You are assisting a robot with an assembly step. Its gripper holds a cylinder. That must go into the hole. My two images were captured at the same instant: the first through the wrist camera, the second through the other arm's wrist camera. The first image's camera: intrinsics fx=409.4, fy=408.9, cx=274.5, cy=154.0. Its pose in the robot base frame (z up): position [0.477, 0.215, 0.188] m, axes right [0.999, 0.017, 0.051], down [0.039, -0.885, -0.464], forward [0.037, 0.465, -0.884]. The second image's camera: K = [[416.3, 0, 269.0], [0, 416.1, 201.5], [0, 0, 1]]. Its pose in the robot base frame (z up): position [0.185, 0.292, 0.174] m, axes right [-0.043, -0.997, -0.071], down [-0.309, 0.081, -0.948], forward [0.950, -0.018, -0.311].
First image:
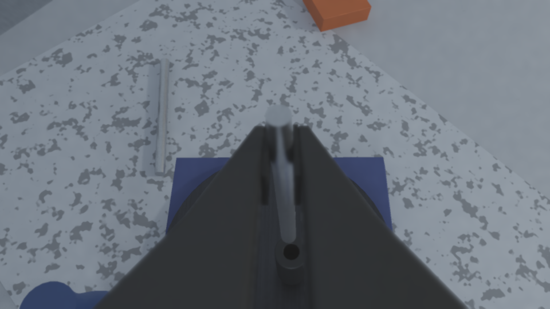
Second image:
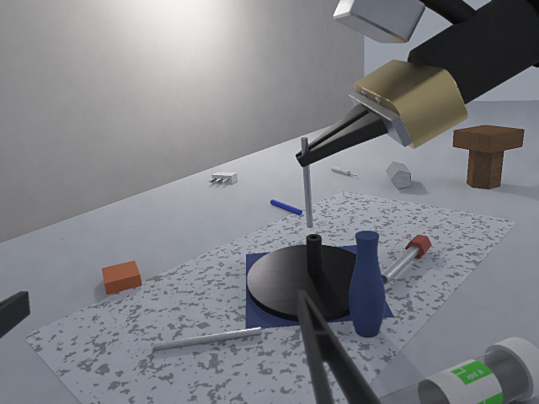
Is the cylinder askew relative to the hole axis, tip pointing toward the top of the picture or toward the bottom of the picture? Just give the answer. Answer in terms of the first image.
Down
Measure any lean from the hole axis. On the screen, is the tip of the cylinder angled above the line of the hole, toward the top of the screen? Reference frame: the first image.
No
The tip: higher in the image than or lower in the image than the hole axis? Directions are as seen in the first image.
Higher
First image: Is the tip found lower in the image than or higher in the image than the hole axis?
Higher
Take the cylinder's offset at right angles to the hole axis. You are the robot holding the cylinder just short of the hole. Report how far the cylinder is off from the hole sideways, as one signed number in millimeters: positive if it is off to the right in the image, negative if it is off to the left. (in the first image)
-1 mm
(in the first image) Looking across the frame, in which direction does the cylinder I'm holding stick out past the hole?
To the left.
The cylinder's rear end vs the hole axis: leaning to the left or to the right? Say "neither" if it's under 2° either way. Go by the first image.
neither
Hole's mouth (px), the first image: (291, 251)
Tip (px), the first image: (288, 235)
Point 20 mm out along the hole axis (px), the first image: (291, 235)
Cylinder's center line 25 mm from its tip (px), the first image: (286, 208)
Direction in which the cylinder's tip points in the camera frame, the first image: [0.06, 0.49, 0.87]
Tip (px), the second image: (310, 226)
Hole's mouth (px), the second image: (313, 237)
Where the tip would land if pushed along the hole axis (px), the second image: (310, 237)
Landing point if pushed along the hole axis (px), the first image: (288, 243)
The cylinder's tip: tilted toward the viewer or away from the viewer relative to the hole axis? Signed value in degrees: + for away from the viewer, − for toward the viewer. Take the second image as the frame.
1.3
